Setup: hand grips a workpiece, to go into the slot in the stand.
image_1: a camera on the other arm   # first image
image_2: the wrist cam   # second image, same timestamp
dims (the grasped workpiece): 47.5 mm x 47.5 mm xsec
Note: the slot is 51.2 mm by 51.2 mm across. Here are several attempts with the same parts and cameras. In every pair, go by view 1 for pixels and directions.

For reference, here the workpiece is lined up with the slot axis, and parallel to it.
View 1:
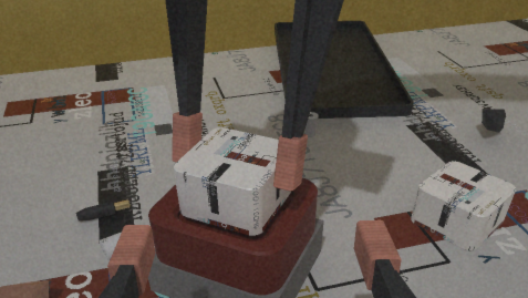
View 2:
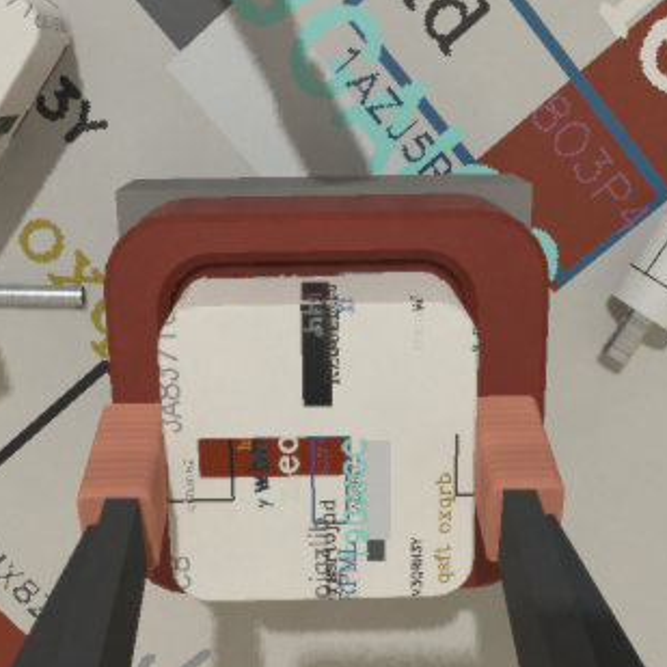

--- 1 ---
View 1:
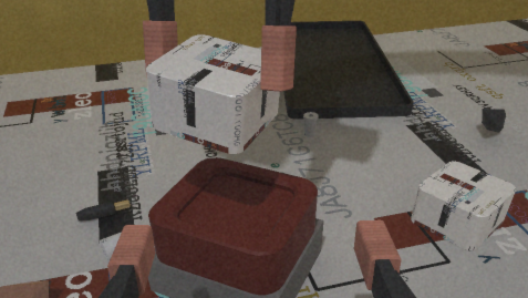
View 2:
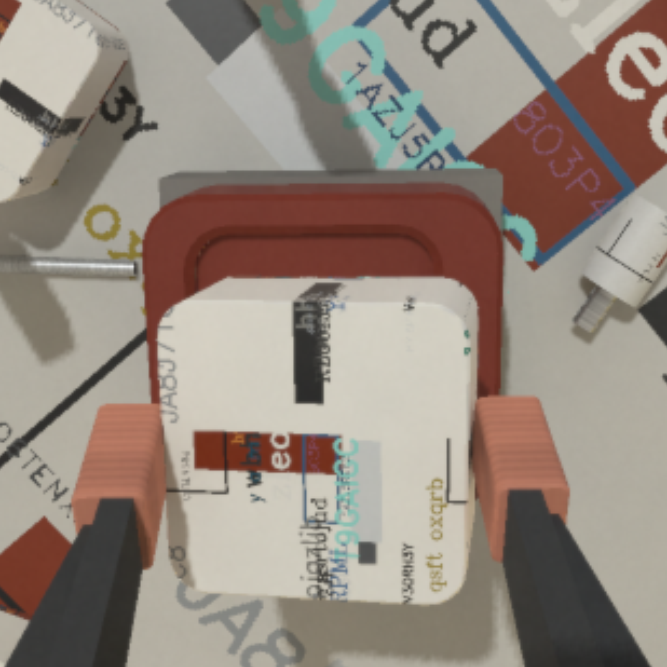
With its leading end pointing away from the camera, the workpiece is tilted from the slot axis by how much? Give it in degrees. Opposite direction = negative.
4
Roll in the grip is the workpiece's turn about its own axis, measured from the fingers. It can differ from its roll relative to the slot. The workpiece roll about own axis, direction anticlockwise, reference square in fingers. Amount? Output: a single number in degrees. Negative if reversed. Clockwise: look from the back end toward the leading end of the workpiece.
0
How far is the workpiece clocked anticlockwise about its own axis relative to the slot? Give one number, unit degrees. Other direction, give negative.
0
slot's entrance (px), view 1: [237, 200]
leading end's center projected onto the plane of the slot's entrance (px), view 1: [223, 197]

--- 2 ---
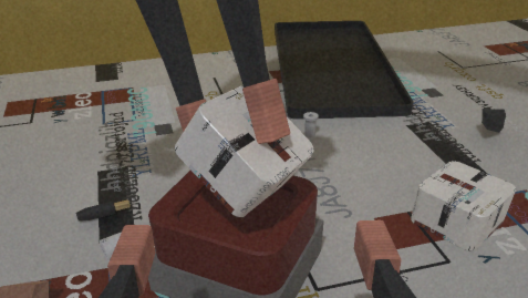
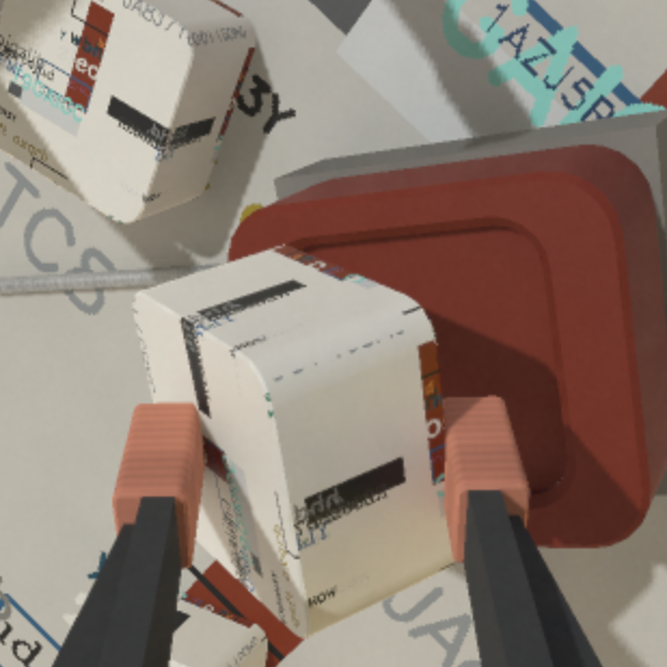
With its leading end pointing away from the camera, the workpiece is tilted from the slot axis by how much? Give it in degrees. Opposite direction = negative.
17
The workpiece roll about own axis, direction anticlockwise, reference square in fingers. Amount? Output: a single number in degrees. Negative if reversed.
13
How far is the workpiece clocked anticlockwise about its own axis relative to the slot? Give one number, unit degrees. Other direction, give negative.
-9
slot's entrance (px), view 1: [237, 200]
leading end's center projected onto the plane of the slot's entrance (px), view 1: [234, 204]

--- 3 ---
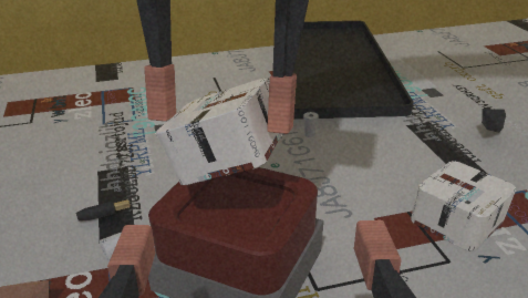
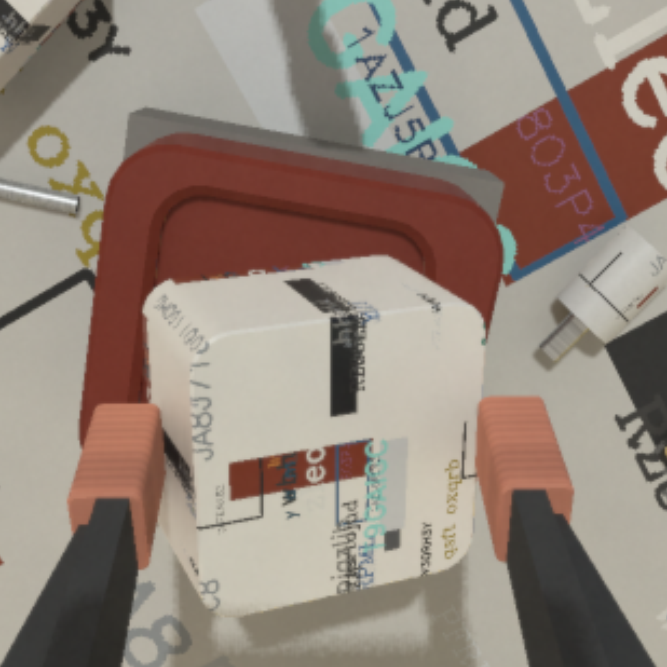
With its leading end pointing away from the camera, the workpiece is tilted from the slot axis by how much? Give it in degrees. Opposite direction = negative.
-13
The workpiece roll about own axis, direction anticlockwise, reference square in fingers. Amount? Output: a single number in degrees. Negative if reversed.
-1
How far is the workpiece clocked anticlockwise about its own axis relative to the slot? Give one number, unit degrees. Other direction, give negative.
11
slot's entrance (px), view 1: [237, 200]
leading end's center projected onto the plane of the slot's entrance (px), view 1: [236, 197]

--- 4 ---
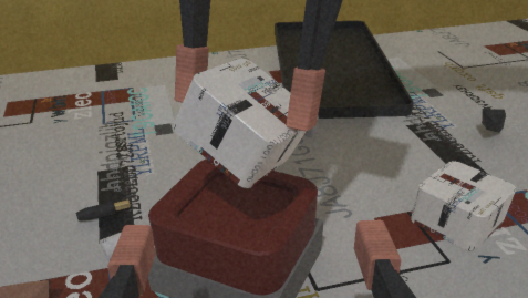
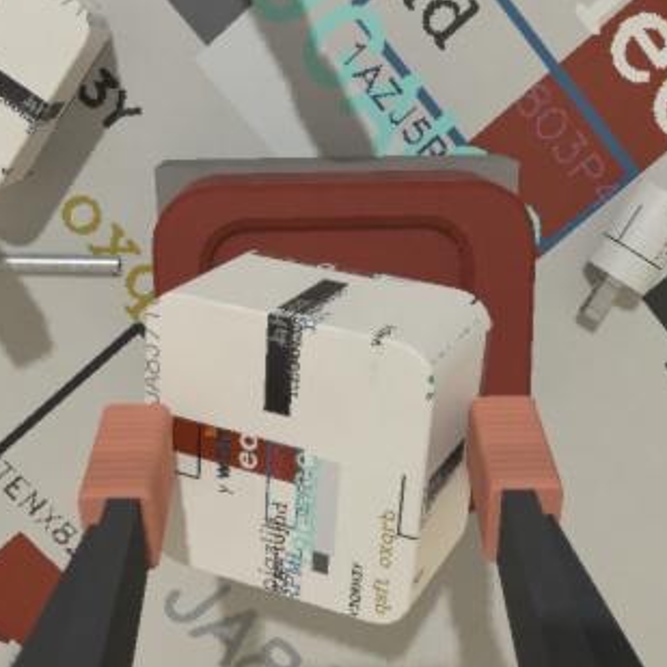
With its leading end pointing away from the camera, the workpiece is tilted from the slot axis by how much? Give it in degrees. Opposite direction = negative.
9
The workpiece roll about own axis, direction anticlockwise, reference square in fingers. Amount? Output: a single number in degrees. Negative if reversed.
-5
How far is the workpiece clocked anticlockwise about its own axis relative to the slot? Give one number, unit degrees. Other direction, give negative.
-6
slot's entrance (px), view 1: [237, 200]
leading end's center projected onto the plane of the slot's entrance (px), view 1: [236, 200]

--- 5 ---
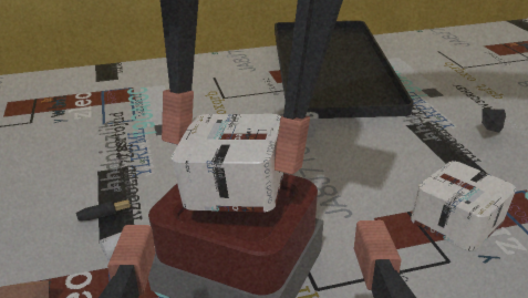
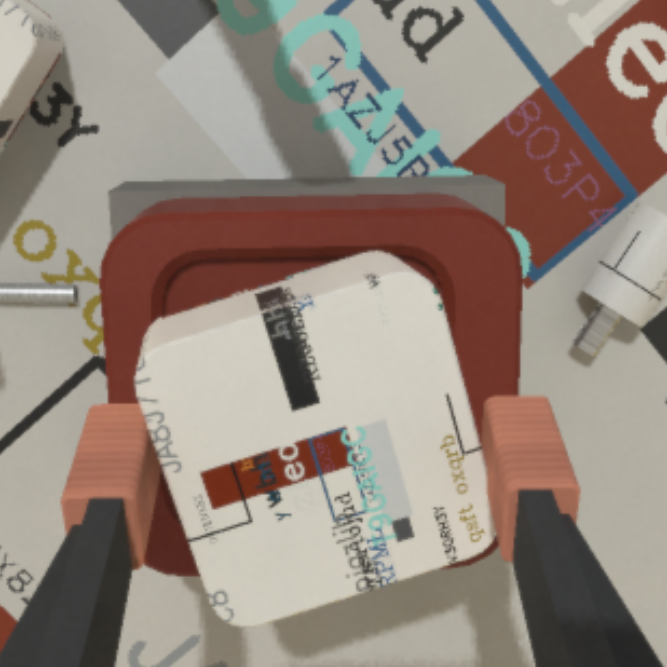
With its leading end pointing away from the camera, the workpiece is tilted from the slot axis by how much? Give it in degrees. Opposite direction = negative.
-1
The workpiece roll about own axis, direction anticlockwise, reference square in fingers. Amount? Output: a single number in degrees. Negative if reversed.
15
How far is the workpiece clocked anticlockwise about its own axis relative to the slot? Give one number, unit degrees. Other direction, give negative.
15
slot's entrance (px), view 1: [237, 200]
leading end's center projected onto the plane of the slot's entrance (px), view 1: [237, 201]
